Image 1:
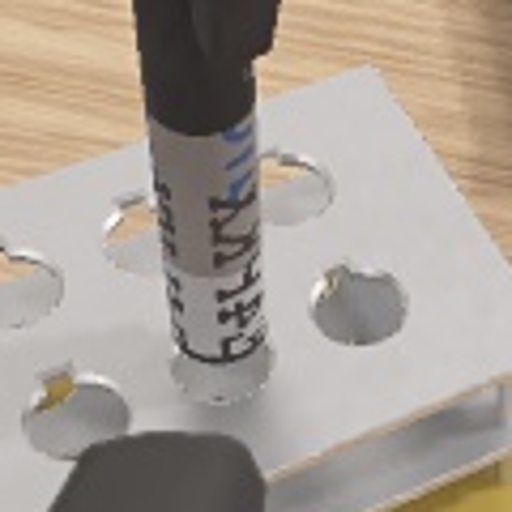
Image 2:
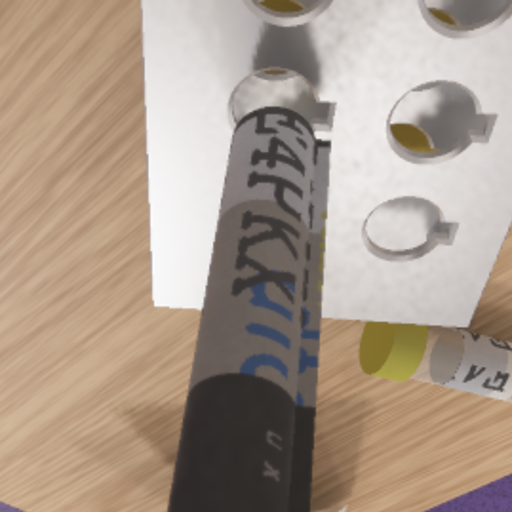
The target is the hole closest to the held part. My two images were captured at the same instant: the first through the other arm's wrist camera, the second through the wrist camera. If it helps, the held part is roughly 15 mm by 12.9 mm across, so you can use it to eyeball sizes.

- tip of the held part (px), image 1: (219, 325)
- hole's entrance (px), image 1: (223, 360)
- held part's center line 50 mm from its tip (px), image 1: (200, 98)
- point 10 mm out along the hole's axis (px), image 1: (218, 318)
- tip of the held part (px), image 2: (273, 145)
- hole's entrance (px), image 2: (274, 112)
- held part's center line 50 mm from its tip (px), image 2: (241, 404)
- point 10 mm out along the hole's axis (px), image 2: (273, 151)
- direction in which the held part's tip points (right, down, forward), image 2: [0.10, -0.82, 0.56]
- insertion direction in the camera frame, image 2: [0.05, -0.82, 0.56]
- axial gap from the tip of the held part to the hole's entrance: 8 mm
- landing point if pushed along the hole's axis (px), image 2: (274, 113)
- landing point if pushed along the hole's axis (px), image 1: (224, 359)
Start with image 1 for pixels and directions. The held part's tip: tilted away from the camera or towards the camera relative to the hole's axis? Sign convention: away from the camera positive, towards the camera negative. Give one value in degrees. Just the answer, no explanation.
3
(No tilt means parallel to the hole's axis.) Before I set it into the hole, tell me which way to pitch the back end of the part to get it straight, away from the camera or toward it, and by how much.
Away from the camera by 3°
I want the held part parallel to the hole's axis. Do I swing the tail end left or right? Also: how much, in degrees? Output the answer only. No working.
left, 1°
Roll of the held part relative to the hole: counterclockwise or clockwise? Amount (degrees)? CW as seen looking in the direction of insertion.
counterclockwise, 2°
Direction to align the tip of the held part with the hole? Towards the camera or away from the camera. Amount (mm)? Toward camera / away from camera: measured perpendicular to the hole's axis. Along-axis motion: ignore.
0 mm
